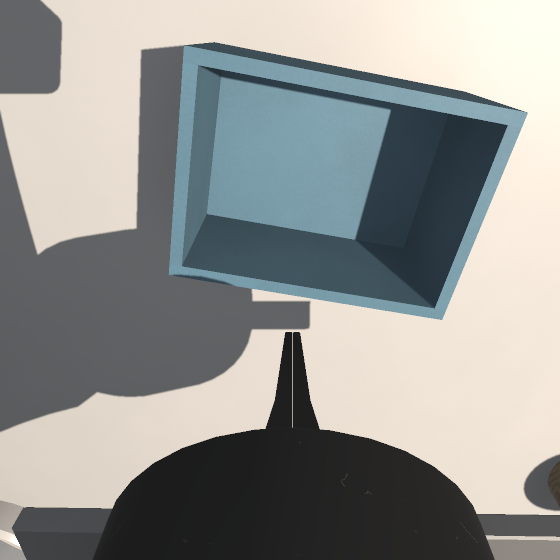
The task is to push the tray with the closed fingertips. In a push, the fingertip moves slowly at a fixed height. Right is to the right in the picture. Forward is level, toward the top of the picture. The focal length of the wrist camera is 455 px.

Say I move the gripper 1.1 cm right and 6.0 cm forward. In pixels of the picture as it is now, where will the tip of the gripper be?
[328, 192]

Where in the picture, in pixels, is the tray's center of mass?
[324, 174]

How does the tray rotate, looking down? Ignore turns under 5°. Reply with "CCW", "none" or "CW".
none

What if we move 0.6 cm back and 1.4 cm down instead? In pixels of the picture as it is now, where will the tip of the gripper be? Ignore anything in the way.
[292, 337]

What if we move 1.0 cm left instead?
[265, 345]
